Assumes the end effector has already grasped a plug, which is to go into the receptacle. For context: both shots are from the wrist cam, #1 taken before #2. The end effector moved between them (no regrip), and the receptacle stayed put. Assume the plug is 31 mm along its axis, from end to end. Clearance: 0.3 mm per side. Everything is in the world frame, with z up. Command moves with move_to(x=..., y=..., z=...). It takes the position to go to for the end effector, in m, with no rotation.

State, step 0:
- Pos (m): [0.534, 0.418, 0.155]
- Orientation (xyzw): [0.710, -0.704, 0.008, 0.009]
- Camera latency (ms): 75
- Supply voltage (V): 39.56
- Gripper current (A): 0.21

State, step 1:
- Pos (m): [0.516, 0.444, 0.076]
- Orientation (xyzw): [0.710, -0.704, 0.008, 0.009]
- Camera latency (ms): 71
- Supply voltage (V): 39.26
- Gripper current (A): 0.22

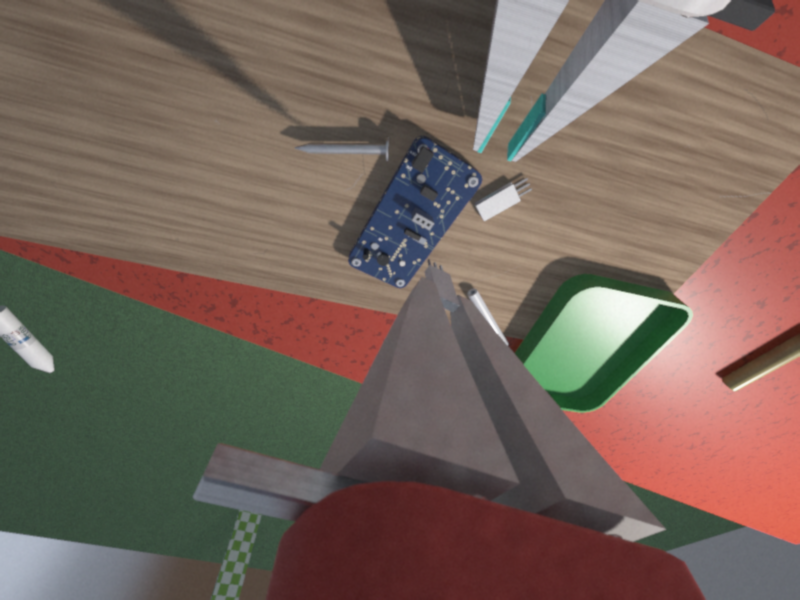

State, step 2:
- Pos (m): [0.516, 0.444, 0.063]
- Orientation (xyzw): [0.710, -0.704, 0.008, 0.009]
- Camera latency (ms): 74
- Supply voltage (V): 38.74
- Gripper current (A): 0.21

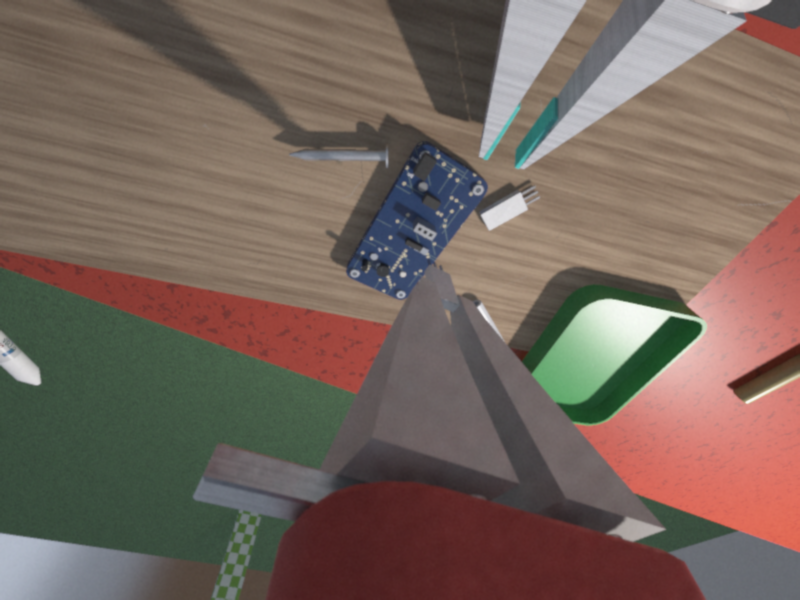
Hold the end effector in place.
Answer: move_to(x=0.516, y=0.444, z=0.063)
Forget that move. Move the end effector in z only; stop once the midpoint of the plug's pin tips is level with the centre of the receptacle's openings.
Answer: move_to(x=0.516, y=0.444, z=0.040)
